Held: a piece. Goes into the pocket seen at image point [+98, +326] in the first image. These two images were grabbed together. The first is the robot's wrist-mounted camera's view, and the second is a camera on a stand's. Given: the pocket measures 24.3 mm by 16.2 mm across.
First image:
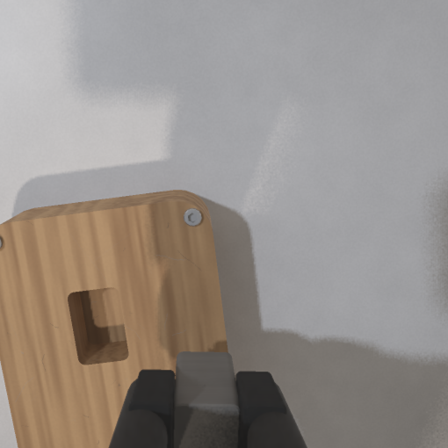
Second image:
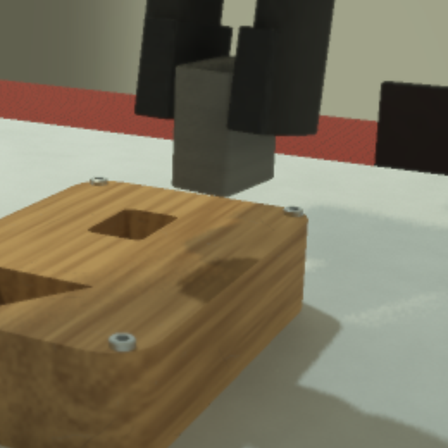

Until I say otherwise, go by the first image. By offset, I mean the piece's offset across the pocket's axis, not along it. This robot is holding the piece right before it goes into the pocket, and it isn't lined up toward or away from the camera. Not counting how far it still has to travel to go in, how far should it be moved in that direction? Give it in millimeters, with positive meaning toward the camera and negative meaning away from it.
+4.7 mm

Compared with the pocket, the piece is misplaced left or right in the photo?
Right

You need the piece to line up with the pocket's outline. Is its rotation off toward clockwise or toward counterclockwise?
It's off toward clockwise.
